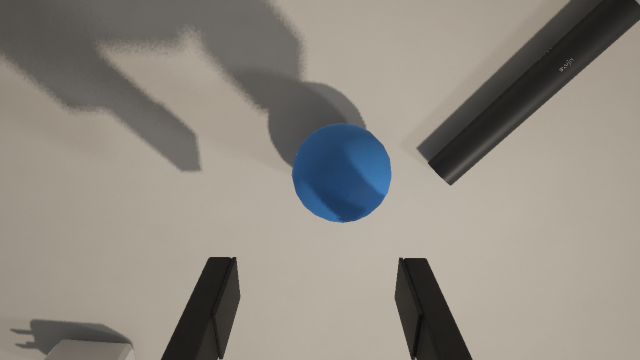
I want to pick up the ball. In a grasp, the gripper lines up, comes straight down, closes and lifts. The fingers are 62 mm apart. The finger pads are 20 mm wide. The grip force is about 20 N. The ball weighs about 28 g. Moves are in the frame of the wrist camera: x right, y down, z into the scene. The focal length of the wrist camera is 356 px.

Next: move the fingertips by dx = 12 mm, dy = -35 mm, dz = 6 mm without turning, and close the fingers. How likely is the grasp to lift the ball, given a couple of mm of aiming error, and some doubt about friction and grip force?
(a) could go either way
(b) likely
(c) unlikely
c
